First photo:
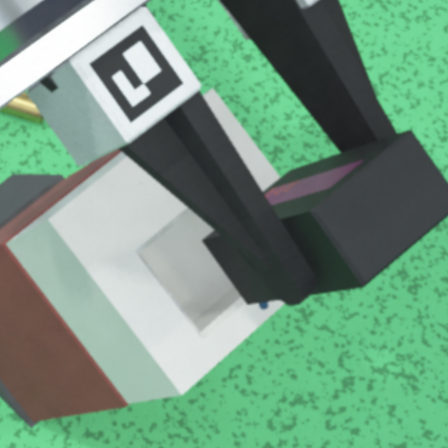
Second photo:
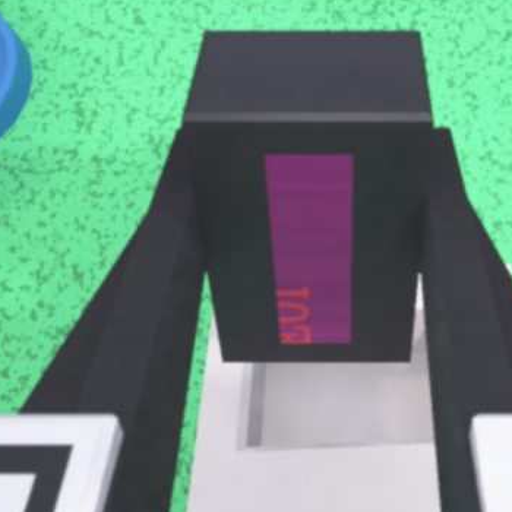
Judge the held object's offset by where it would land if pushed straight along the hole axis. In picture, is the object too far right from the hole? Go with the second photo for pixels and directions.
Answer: No
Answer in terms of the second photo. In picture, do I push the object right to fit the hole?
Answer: Yes
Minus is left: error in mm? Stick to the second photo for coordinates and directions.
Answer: -3.4 mm
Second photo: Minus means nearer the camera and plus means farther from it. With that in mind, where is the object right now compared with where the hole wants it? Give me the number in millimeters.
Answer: +2.3 mm
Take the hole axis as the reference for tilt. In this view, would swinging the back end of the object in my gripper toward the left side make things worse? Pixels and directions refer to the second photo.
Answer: No
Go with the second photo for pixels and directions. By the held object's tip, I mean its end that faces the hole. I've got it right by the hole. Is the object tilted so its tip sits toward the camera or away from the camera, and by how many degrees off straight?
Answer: Tip toward the camera, 2°
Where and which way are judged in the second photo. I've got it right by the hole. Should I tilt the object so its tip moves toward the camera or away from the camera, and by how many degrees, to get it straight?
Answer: Tip away from the camera, 2°
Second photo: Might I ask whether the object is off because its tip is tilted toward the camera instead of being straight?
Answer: Yes
